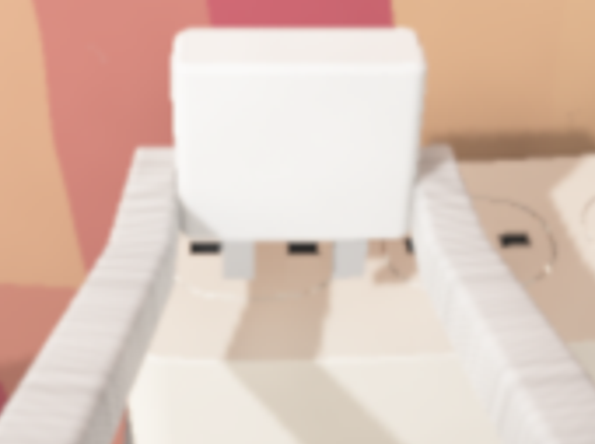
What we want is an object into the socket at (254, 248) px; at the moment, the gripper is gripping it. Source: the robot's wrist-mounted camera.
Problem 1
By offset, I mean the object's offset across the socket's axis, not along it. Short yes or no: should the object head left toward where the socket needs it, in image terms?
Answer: Yes
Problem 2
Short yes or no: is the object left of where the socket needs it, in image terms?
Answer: No
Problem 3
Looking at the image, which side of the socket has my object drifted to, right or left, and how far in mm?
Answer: Right, 8 mm
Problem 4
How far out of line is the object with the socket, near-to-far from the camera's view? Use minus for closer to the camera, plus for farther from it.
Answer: -21 mm
